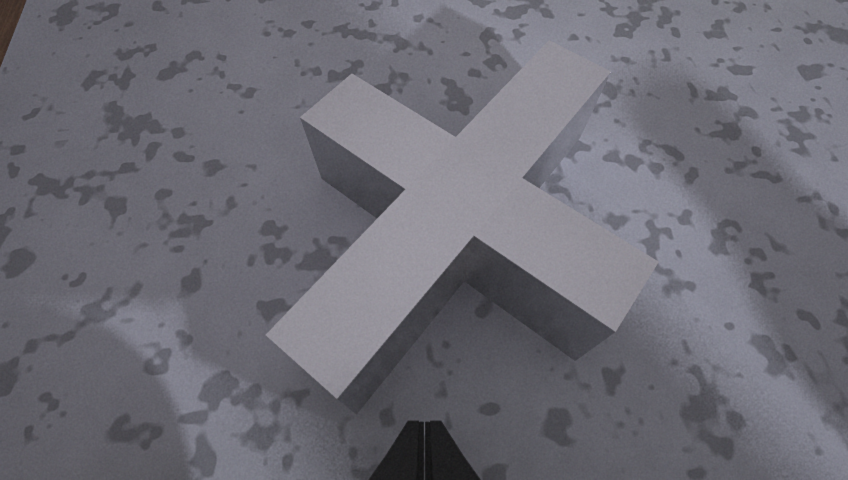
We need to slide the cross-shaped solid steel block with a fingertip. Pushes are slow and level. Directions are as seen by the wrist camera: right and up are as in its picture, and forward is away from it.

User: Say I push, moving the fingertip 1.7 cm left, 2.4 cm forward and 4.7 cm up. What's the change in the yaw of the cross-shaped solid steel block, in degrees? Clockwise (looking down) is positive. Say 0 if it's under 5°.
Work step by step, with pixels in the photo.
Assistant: The push goes from (424, 442) to (369, 260).
In the photo, it goes mostly up.
The center of mass is at (460, 212). Projected to the push's height, it's at (458, 228).
The push's line passes left of the center of mass.
Pushing up, left of the center of mass, turns it clockwise.
Answer: 29
